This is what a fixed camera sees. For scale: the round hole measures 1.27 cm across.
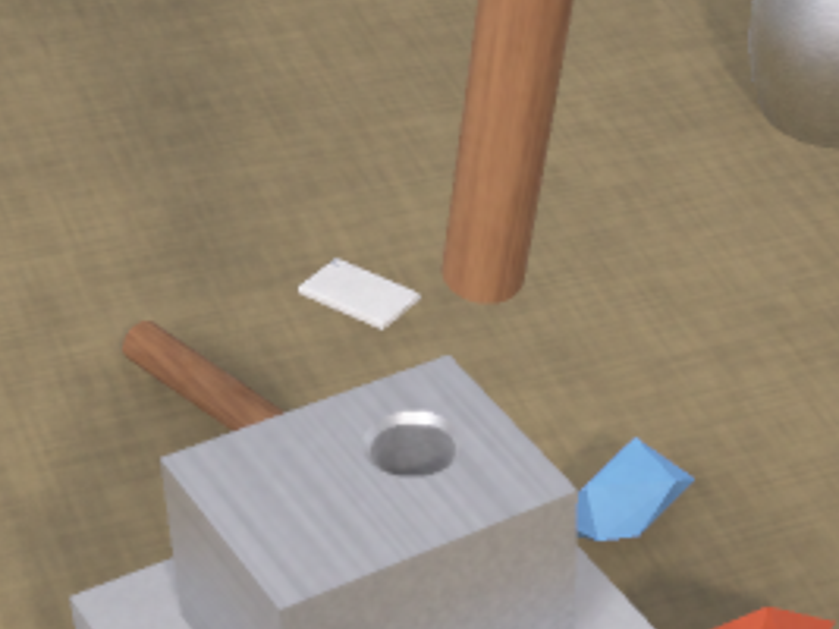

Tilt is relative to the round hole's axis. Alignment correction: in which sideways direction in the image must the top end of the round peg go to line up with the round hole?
Left
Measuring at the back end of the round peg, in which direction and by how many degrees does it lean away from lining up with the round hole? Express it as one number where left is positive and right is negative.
-6.2°
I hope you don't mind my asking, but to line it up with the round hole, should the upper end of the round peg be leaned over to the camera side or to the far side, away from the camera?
Far side
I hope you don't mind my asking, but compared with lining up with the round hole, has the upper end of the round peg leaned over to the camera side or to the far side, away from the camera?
Camera side
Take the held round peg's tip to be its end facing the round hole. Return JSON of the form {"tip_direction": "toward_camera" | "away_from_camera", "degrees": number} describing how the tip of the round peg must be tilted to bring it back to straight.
{"tip_direction": "toward_camera", "degrees": 12.1}
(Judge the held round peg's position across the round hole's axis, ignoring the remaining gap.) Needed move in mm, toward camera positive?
-12.7 mm
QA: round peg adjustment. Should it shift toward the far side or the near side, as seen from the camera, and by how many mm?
Far side, 12.7 mm
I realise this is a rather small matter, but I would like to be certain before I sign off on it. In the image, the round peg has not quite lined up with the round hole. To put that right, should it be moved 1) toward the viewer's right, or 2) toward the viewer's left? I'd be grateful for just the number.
2
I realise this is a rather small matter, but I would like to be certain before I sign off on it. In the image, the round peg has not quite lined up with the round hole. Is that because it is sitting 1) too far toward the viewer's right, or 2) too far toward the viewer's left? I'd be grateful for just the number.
1
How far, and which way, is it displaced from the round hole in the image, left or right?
10.5 mm right
